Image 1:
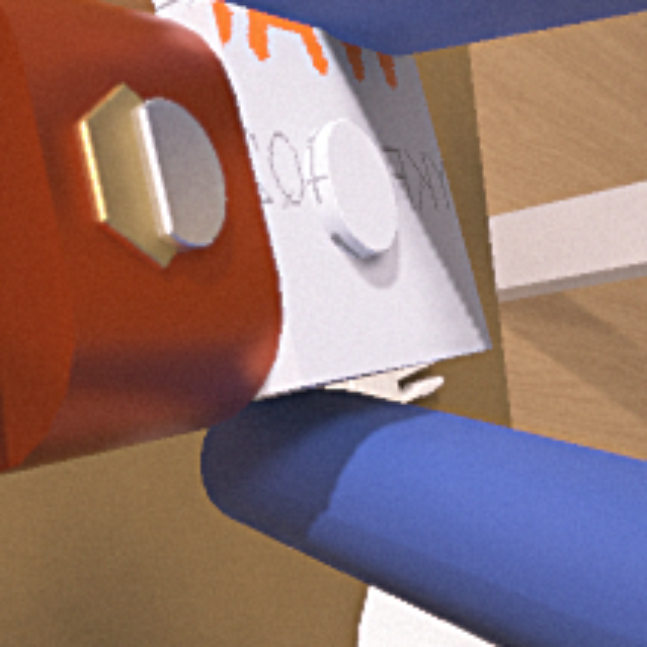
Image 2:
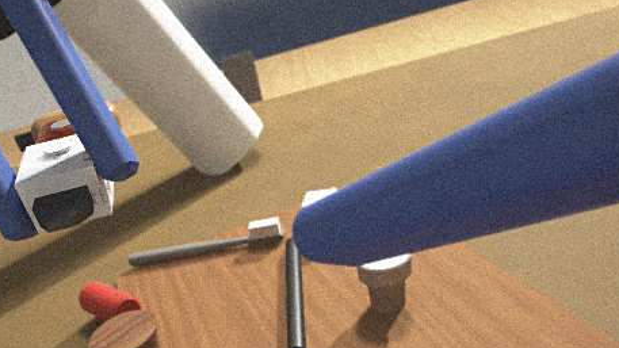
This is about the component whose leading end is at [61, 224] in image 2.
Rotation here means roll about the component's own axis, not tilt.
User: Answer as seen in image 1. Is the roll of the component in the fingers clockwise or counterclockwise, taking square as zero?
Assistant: counterclockwise
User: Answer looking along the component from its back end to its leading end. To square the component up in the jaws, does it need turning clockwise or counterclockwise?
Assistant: clockwise
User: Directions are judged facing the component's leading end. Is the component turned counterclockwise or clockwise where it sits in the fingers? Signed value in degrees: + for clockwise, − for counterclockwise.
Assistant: +17
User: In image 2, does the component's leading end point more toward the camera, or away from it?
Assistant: toward
